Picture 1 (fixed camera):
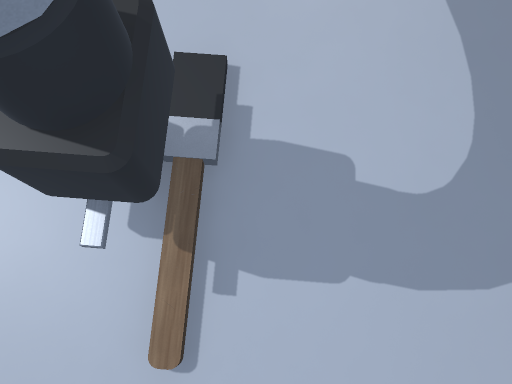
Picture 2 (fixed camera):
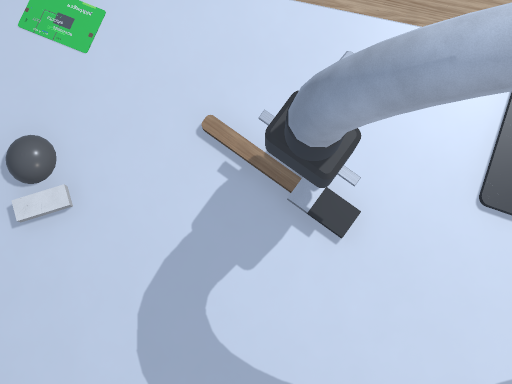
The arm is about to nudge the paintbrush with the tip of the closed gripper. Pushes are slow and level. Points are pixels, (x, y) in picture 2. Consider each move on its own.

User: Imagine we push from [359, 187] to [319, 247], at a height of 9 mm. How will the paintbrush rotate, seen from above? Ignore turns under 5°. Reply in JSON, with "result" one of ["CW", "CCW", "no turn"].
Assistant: {"result": "CW"}

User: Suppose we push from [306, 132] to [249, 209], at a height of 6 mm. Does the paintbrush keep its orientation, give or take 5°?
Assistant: No.

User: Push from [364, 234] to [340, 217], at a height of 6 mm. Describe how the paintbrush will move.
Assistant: It slides along with almost no turn.

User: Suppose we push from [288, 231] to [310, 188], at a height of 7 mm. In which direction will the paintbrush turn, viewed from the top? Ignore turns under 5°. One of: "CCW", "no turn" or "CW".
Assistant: CCW

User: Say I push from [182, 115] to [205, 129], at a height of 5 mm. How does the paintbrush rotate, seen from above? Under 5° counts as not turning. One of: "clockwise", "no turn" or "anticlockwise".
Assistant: no turn
